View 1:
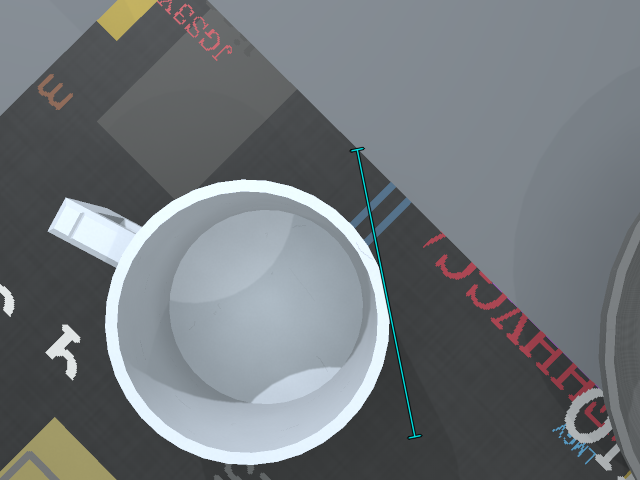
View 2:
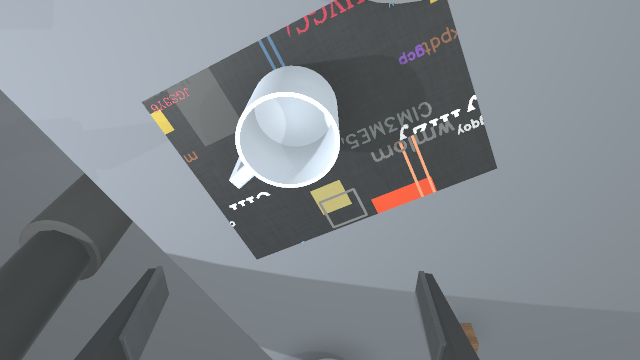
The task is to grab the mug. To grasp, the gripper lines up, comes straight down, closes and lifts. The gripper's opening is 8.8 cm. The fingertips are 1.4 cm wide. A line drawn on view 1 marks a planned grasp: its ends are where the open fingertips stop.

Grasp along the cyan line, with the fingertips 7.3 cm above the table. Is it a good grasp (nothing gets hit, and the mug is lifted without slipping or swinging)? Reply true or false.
false
